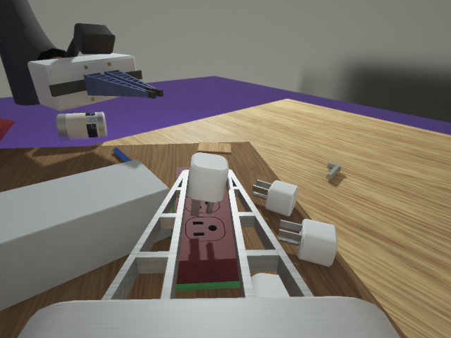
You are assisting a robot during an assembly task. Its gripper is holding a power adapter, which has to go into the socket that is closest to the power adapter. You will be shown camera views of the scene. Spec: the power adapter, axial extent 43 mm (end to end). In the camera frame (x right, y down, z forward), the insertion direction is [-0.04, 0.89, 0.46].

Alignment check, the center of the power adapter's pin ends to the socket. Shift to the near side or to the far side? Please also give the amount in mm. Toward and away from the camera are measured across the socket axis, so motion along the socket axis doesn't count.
near side, 4 mm

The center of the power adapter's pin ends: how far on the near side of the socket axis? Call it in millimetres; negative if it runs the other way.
-4

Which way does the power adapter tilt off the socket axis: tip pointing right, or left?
left

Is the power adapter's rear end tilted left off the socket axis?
no

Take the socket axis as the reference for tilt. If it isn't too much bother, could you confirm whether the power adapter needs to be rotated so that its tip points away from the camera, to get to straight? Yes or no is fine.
Yes

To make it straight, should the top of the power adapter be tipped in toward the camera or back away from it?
It should be tipped 3 degrees in toward the camera.
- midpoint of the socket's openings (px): (205, 228)
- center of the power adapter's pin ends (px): (201, 211)
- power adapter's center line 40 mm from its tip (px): (209, 164)
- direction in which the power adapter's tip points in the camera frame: [-0.16, 0.90, 0.40]
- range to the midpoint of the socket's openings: 20.6 cm
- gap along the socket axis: 12 mm
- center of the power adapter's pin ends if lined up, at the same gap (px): (205, 215)
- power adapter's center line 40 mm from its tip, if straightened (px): (202, 165)
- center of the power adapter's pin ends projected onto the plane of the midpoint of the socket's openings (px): (200, 224)
